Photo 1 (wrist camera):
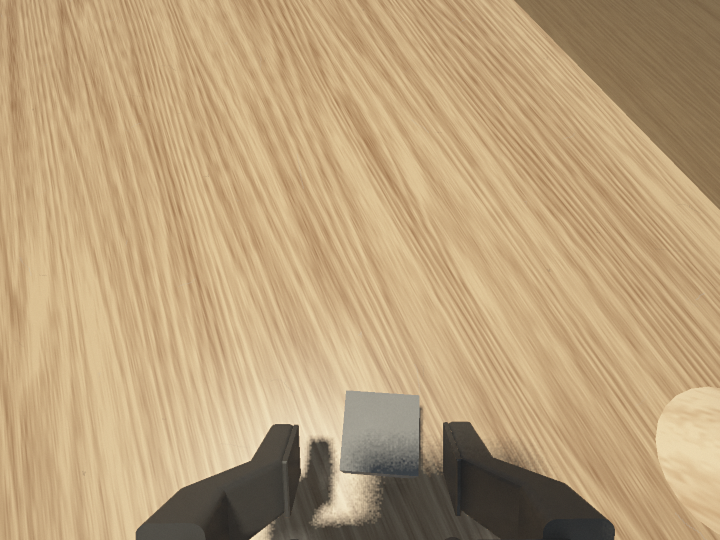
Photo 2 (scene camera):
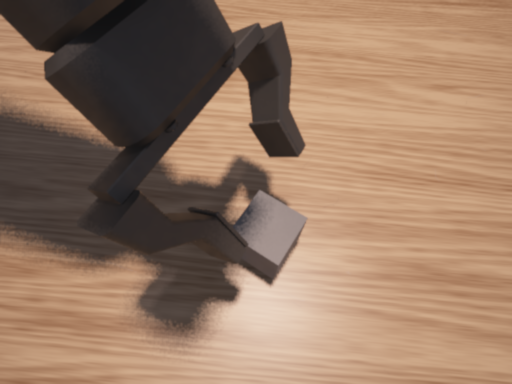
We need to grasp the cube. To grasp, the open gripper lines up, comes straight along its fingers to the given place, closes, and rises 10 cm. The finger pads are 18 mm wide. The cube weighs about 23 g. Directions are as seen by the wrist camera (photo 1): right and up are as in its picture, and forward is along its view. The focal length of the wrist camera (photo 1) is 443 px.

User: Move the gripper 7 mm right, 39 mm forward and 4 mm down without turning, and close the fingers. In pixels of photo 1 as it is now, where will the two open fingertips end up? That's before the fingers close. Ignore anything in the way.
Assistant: [328, 421] and [441, 420]

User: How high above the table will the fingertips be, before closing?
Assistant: 12 mm

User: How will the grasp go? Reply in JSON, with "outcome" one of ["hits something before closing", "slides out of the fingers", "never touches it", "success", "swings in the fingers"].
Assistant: {"outcome": "success"}

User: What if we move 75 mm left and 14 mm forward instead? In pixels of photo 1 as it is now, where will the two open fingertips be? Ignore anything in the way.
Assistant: [105, 433] and [235, 432]

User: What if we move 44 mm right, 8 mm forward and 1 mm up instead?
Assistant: [423, 438] and [559, 436]
